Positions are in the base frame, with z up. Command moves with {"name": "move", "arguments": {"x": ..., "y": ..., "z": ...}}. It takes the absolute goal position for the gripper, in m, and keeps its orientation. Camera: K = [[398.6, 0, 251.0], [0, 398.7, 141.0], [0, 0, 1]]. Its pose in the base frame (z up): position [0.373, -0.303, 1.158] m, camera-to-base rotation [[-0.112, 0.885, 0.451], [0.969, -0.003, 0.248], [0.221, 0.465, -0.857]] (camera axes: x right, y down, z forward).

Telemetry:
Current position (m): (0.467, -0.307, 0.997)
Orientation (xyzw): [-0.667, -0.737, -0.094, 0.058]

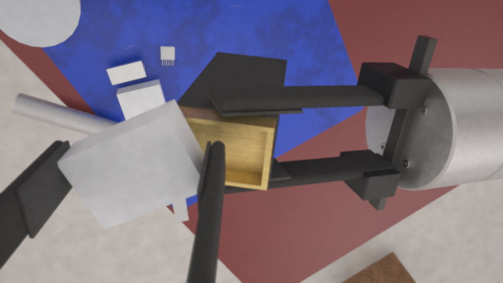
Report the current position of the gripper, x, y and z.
(0.467, -0.307, 0.997)
